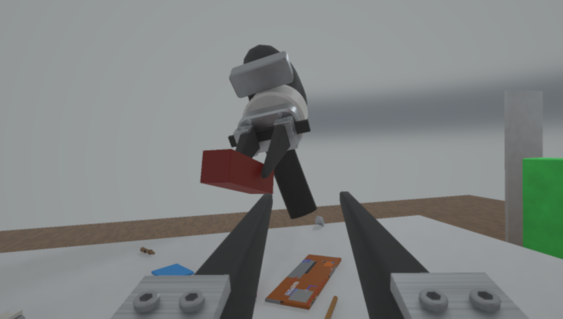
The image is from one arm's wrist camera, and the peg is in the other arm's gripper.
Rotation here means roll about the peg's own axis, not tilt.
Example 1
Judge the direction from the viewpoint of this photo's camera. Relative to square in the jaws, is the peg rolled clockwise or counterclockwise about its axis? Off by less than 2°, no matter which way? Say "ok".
Clockwise
